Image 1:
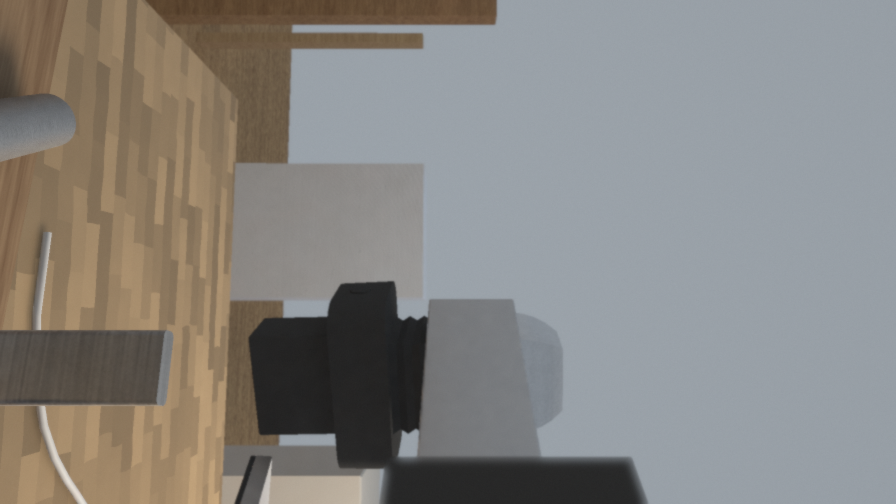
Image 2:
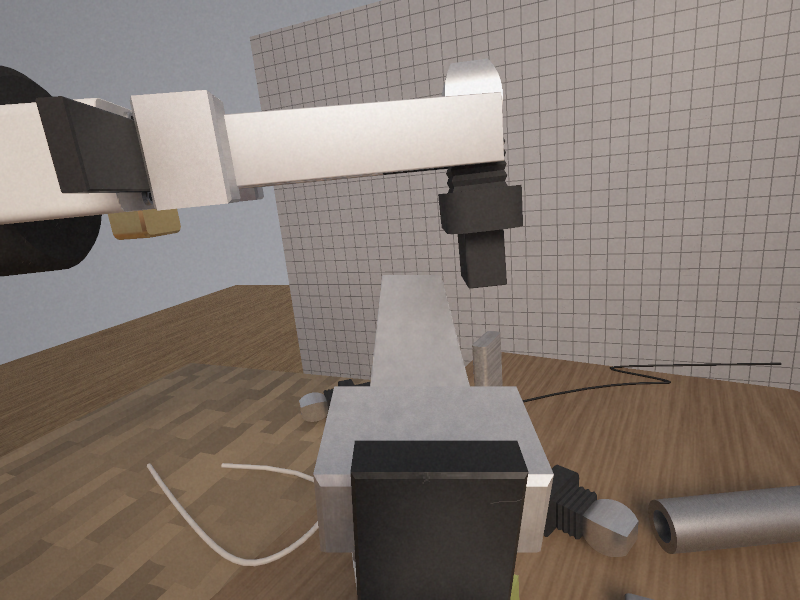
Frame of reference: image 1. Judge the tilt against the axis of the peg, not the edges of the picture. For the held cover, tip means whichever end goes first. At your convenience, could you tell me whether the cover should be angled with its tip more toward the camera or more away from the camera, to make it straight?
Toward

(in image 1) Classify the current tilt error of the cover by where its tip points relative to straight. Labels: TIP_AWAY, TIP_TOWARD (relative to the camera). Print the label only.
TIP_AWAY

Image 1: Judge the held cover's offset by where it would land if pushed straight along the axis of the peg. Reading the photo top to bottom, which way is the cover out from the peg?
Toward the bottom
